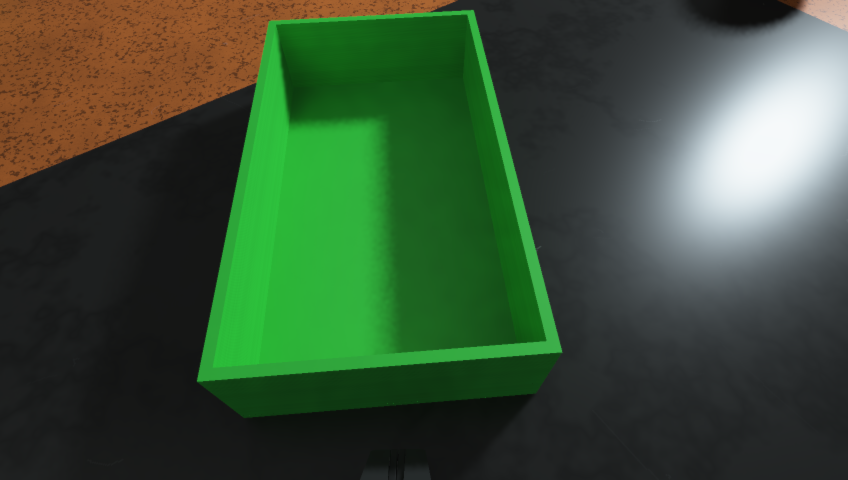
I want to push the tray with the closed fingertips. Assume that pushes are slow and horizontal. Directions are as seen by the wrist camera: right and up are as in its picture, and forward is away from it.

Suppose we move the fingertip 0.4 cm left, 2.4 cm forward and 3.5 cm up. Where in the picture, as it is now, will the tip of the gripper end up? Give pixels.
(392, 337)

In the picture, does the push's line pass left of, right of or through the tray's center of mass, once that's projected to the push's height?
Through it

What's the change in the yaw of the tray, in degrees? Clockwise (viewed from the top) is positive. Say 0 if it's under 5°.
0

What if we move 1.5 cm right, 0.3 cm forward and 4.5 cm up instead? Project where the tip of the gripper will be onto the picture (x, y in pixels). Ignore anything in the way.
(442, 322)

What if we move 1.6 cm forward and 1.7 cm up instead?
(400, 388)

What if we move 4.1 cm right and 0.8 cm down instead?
(518, 476)

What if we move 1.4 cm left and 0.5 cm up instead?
(358, 438)
